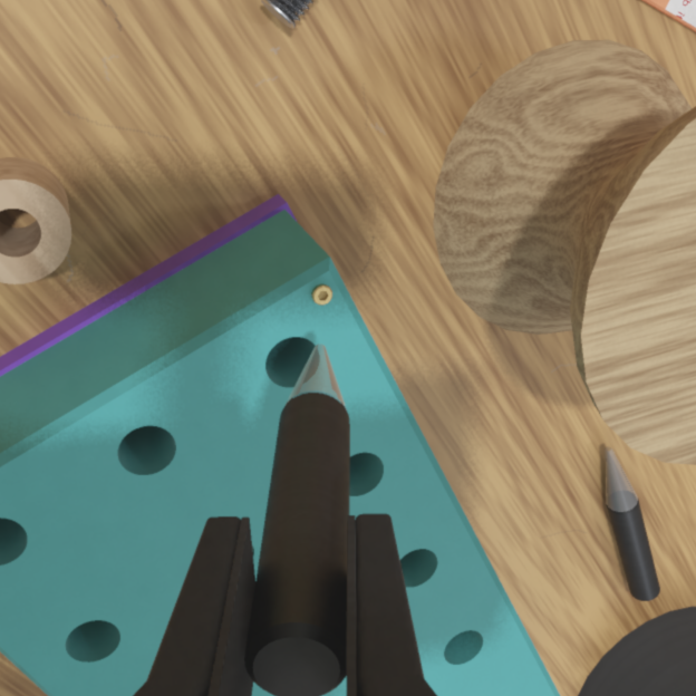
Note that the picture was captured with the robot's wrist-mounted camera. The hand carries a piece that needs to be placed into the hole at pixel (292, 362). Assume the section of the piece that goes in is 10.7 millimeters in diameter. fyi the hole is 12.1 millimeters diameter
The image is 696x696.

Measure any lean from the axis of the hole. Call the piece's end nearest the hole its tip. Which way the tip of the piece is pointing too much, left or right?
It points too much to the right.

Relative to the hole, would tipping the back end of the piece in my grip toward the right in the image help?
Yes

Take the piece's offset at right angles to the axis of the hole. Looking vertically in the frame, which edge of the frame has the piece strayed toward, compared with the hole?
The top edge

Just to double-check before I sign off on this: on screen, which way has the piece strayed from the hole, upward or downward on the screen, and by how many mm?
Upward, 13.4 mm
